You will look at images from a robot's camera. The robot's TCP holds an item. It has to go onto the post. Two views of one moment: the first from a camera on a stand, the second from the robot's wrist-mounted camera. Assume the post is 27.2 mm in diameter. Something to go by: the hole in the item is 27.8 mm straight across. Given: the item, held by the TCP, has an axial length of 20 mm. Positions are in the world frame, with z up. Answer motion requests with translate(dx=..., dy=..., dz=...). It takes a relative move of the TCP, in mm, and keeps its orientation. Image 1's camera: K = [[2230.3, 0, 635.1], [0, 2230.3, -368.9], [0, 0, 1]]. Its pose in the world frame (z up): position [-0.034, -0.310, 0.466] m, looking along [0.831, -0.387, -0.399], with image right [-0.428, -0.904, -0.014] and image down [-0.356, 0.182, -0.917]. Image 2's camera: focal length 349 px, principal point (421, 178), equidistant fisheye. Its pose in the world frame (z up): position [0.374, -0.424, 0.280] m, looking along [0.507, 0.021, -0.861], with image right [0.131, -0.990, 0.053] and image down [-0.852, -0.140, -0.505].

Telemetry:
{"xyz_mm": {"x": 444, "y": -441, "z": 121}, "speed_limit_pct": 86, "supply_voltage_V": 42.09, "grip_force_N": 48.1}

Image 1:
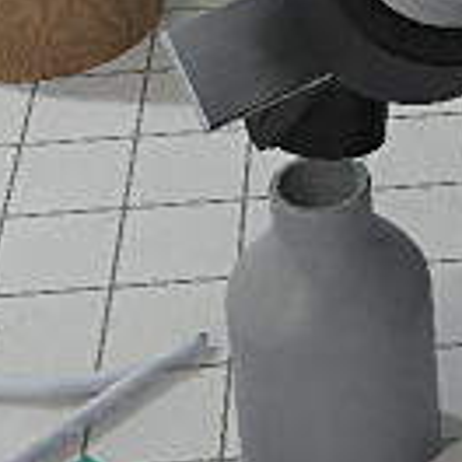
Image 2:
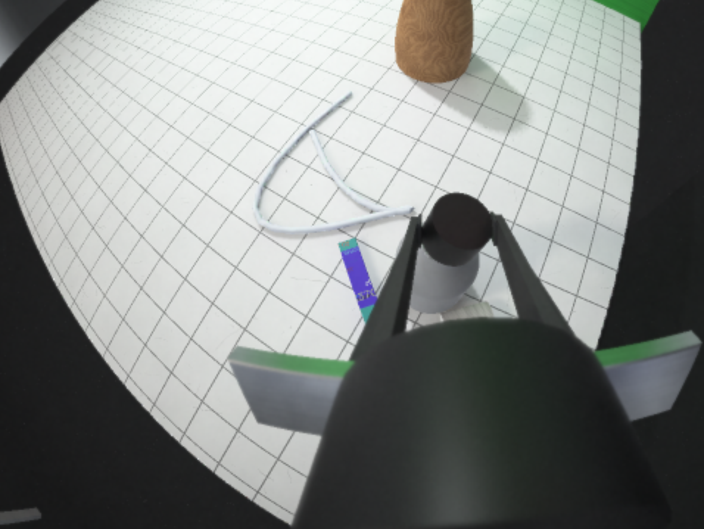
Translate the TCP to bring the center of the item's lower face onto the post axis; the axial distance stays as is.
translate(dx=6, dy=2, dz=0)
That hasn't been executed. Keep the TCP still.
translate(dx=0, dy=0, dz=0)
